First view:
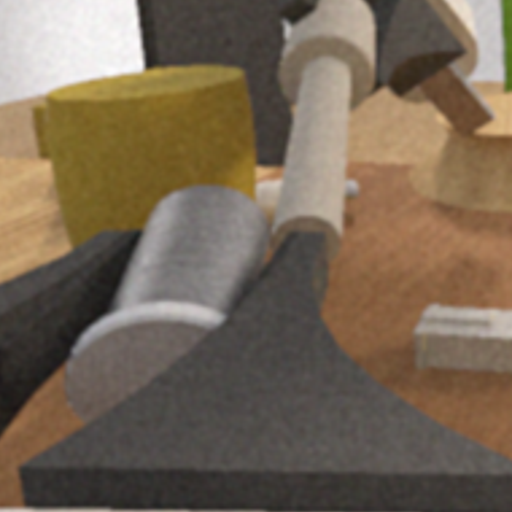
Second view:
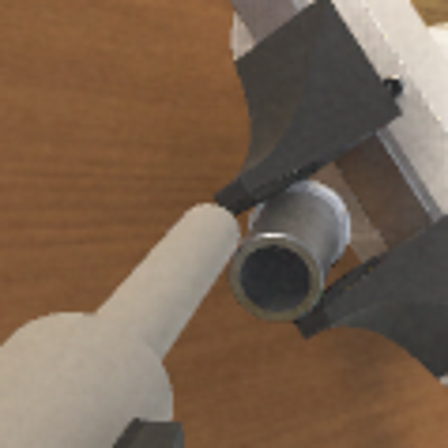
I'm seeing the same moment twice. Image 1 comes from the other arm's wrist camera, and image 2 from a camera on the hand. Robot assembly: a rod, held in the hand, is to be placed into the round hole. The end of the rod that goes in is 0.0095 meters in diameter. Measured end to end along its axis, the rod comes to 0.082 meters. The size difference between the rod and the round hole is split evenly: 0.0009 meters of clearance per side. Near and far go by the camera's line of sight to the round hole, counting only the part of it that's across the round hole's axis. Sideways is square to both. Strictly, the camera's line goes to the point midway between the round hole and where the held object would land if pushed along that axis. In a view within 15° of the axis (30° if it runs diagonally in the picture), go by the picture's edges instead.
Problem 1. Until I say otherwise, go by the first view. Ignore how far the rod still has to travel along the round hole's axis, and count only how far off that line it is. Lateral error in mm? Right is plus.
12.5 mm
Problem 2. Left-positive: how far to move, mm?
12.5 mm
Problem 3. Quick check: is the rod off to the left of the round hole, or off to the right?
It's off to the right.
